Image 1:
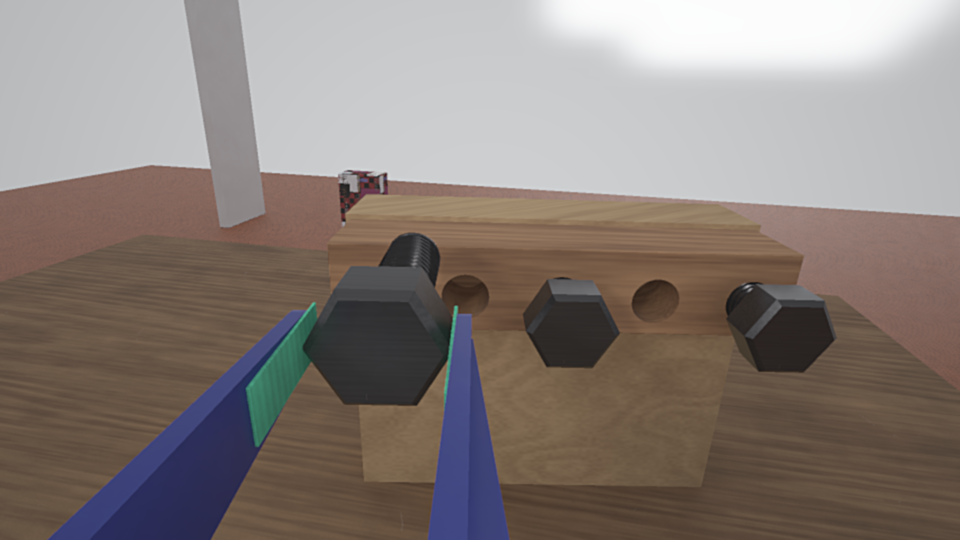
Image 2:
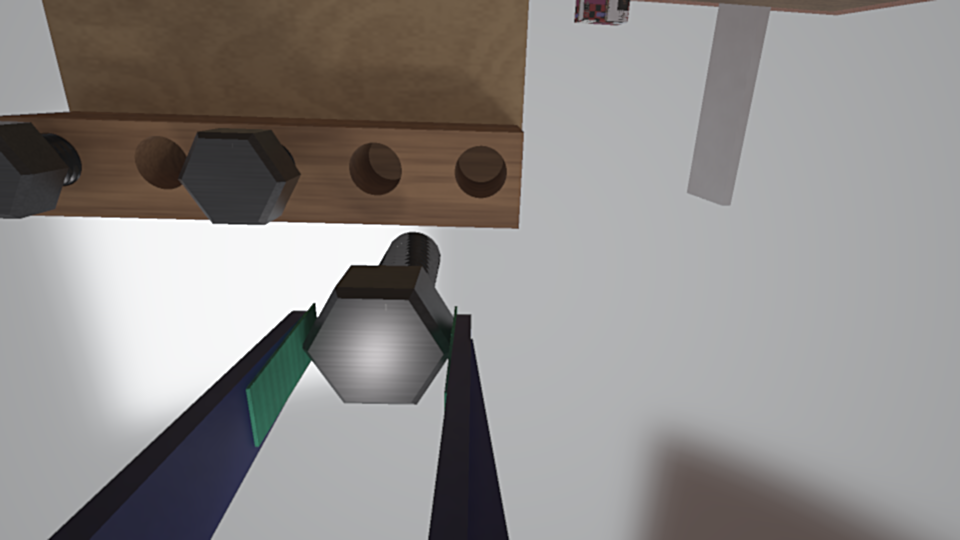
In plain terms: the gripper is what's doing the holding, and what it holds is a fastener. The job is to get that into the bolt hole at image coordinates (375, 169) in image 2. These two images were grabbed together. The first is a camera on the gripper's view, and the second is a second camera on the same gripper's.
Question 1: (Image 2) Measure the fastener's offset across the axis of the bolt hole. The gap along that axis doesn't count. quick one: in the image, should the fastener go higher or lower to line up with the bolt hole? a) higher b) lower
a
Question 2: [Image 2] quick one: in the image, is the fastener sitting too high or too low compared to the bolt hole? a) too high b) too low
b
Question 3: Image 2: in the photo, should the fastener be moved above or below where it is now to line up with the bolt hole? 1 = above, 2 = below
1
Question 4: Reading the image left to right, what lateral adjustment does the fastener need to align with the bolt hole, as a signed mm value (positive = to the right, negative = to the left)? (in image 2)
-17.4 mm
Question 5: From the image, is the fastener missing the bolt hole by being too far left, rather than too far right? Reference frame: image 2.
No
